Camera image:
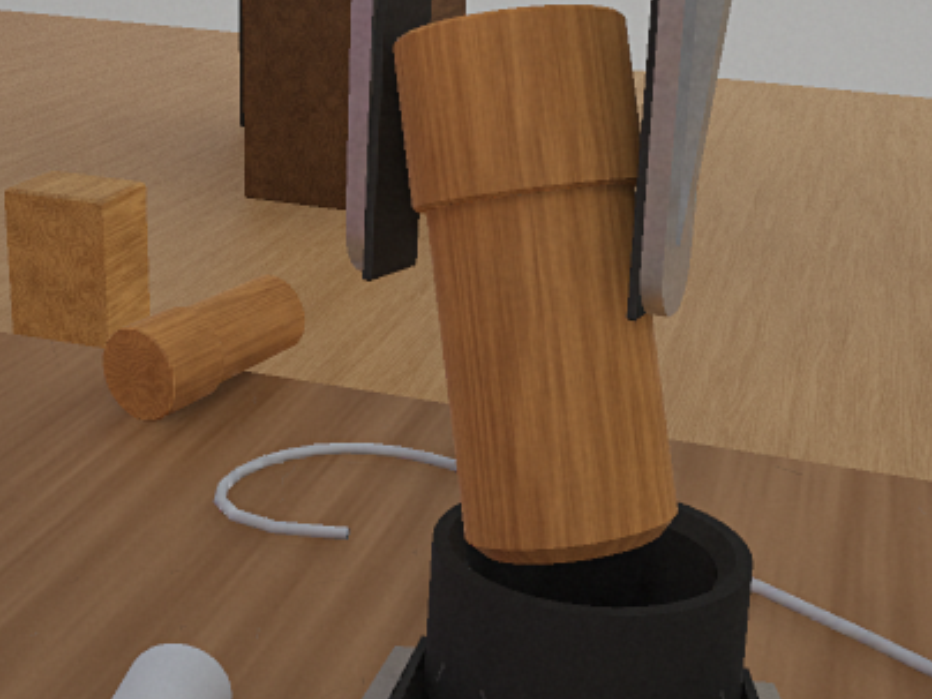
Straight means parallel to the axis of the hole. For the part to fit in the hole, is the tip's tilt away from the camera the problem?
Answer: No
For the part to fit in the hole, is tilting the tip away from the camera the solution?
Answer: Yes
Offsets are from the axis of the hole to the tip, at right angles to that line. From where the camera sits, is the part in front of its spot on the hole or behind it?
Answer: in front
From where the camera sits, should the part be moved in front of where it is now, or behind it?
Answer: behind
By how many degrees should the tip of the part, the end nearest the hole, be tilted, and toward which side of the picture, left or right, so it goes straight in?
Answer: 12° to the left
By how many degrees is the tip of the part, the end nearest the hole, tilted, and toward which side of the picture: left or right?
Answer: 12° to the right
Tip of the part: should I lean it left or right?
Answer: Left.
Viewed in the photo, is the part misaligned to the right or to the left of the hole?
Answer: Left
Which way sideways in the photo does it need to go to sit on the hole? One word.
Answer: right
